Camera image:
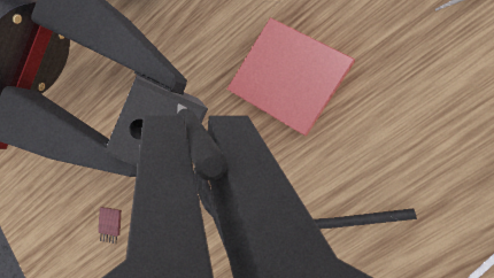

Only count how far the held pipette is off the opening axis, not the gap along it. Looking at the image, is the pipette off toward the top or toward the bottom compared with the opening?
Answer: It's off toward the top of the image.
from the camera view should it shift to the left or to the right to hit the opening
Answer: to the left
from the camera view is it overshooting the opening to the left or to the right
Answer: to the right
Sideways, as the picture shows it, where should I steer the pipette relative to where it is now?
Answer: Further left
